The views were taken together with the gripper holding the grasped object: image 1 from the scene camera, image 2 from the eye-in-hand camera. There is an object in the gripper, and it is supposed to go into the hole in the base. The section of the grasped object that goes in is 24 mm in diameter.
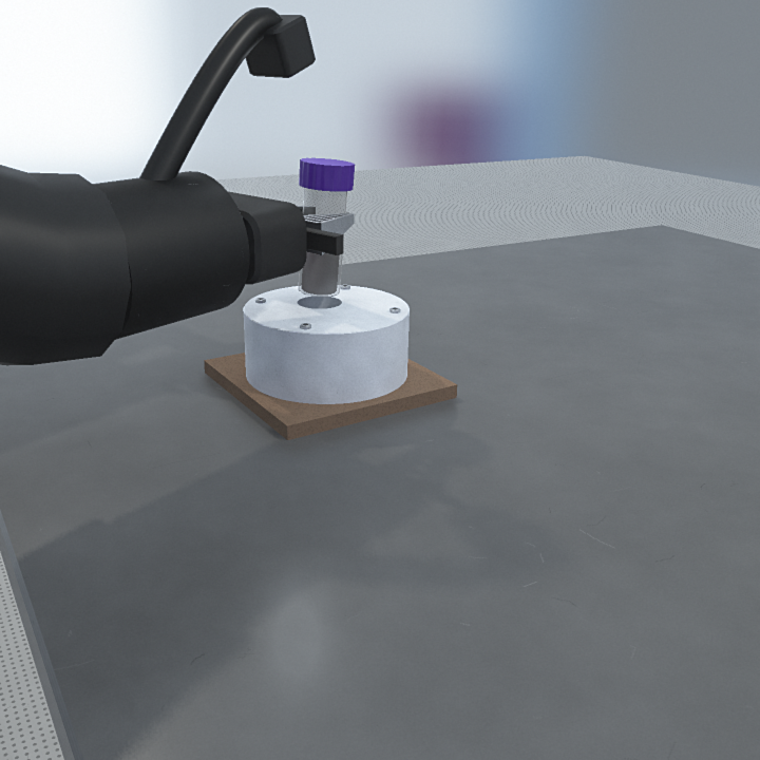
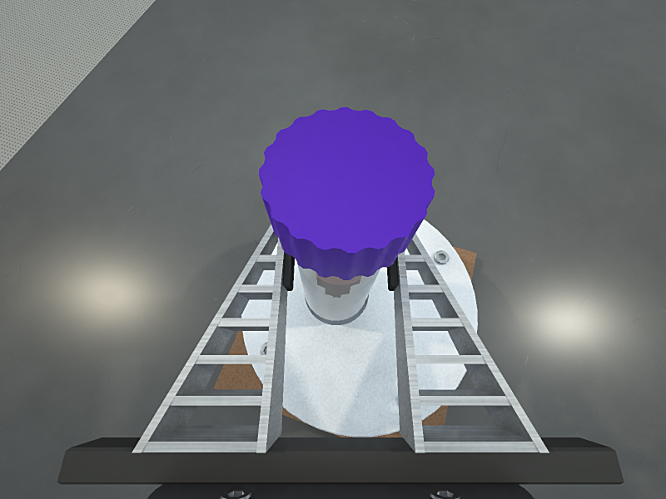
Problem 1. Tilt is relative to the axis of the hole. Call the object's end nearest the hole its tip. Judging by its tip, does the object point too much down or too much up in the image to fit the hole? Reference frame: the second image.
down
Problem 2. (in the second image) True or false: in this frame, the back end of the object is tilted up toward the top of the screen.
True
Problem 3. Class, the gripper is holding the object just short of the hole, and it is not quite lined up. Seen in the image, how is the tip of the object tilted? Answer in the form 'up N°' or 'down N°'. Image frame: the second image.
down 3.4°
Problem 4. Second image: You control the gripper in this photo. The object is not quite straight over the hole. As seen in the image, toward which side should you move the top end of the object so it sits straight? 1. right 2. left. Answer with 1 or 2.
2
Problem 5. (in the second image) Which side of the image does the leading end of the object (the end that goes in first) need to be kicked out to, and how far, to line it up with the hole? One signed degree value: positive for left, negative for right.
-2.4°
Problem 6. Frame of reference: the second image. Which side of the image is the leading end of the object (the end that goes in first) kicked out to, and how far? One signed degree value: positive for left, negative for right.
2.4°
